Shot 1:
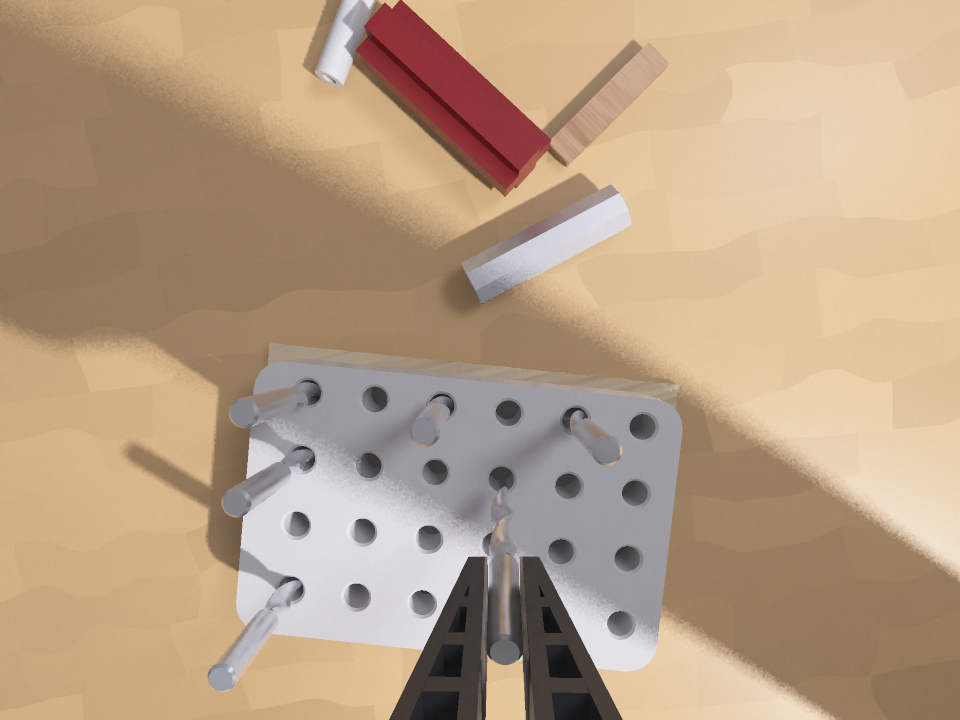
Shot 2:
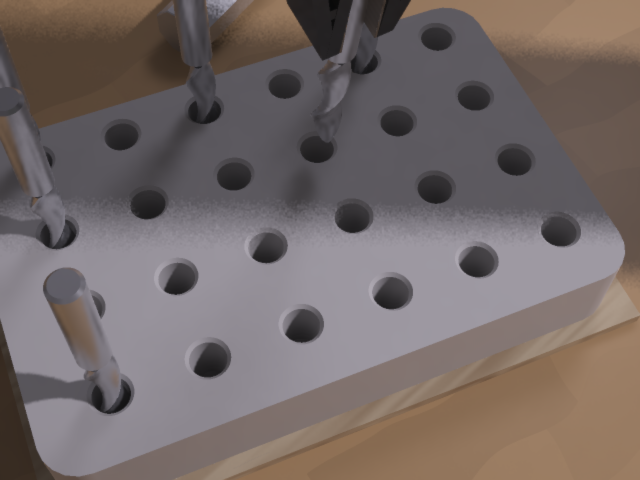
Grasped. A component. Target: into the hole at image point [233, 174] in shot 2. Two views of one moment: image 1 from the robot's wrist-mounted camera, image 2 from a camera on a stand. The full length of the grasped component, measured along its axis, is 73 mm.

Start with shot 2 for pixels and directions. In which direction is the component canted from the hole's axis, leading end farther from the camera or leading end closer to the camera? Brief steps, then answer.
Leading end at (323, 129)
30 mm back along its center line: (334, 72)
If it were straight, that would be at (325, 53)
The difference has a component of 17.5 px closer to the camera
At about 3.13 px/mm, that's 17.5 / 3.13 = 5.6 mm
Its tail end leans asin(5.6 / 30) = 11° that way, so its leading end points farther from the camera
Answer: farther

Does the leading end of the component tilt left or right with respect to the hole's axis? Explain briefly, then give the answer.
Leading end at (323, 129)
30 mm back along its center line: (334, 72)
If it were straight, that would be at (325, 53)
The difference has a component of 8.1 px right
At about 4.11 px/mm, that's 8.1 / 4.11 = 2.0 mm
Its tail end leans asin(2.0 / 30) = 4° that way, so its leading end points left
Answer: left

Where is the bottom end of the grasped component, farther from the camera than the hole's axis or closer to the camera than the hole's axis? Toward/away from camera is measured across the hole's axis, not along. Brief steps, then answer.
Shot 2: leading end at (323, 129), hole at (233, 174)
Shot 1: leading end at (502, 496), hole at (434, 473)
Let g be the gap along the axis, d the offset away from shot 2's camera, and s the offset to the right in shot 2
s ≈ 24.9 mm
In shot 2 it looks 9.6 mm out along the axis: 0.58 g + 0.81 d - 0.06 s = 9.6
In shot 1 it looks -0.7 mm out along the axis: 0.26 g - 0.96 d + 0.07 s = -0.7
Solving: g = 11.3 mm, d = 5.6 mm
Answer: farther
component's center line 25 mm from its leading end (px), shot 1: (503, 535)
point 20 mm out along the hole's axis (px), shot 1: (429, 487)
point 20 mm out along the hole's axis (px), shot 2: (229, 129)
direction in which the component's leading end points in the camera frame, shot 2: [-0.09, 0.36, 0.93]
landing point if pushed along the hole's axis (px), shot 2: (322, 154)
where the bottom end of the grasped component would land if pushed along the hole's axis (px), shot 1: (502, 488)

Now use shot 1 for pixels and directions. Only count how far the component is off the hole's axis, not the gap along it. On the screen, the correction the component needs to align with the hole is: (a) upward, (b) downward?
(a) upward
